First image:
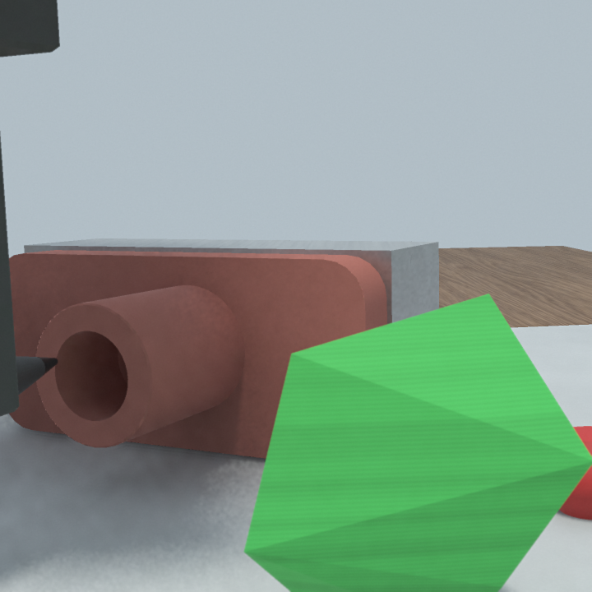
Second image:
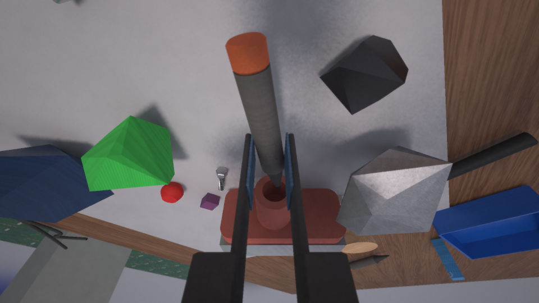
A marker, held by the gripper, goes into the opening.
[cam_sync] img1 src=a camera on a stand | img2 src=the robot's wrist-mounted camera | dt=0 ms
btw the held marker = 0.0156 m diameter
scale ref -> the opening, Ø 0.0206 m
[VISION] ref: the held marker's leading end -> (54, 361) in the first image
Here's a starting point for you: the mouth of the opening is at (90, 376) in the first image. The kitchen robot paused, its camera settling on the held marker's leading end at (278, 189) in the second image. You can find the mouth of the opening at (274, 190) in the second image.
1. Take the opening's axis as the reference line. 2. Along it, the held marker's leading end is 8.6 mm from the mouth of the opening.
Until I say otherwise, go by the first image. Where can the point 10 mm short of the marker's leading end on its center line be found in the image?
(29, 369)
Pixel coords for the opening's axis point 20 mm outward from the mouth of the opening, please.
(29, 393)
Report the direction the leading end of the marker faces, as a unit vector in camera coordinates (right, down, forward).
[0.31, -0.12, 0.94]
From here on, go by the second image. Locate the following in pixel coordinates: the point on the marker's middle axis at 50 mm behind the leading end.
(268, 143)
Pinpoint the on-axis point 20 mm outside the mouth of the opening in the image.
(275, 175)
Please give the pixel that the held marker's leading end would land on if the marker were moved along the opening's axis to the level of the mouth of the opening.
(278, 195)
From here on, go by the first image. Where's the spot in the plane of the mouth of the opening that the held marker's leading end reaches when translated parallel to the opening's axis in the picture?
(80, 355)
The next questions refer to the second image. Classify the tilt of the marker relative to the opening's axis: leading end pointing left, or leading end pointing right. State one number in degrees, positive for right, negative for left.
9
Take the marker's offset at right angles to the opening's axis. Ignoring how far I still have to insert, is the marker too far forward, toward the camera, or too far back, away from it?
It's too far forward.
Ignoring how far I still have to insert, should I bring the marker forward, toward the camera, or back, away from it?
I should bring it back.
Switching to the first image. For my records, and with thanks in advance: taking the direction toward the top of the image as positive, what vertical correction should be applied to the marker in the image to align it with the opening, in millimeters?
-5.2 mm
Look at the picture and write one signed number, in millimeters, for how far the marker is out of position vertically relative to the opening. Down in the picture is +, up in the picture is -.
-5.2 mm
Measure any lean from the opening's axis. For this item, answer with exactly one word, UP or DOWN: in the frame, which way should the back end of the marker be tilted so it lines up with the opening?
UP
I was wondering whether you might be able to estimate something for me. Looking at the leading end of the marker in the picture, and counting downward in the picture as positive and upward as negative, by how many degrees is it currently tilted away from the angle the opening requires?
-3°
